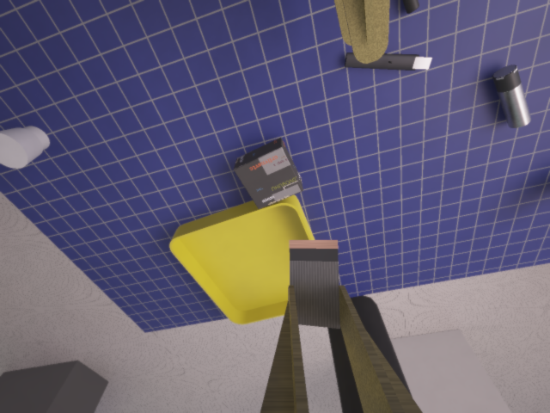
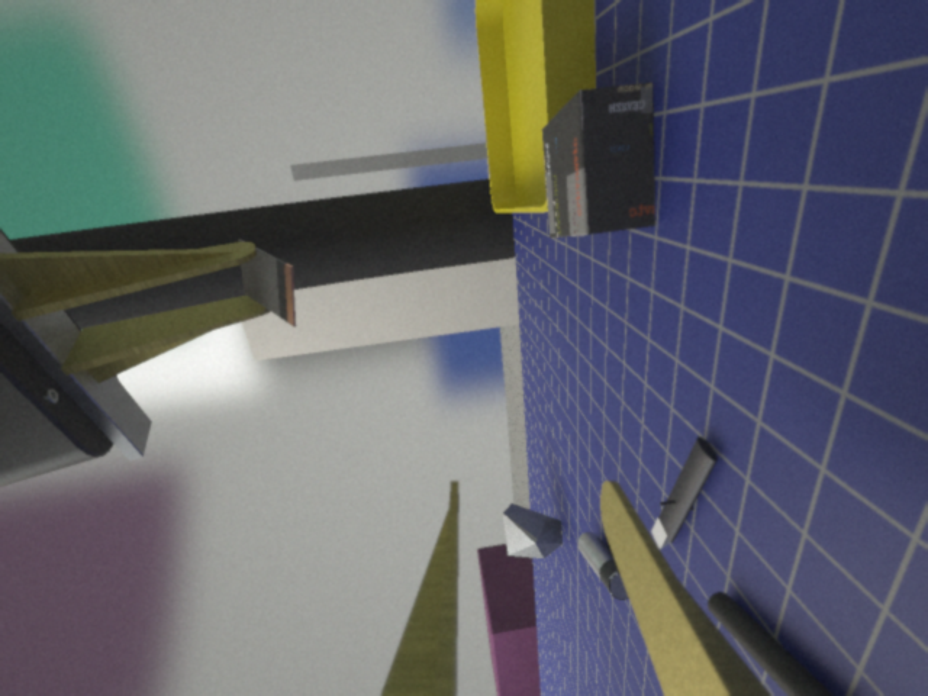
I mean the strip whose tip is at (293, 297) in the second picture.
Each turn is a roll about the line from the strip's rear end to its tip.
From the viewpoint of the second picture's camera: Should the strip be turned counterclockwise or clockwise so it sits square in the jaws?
counterclockwise
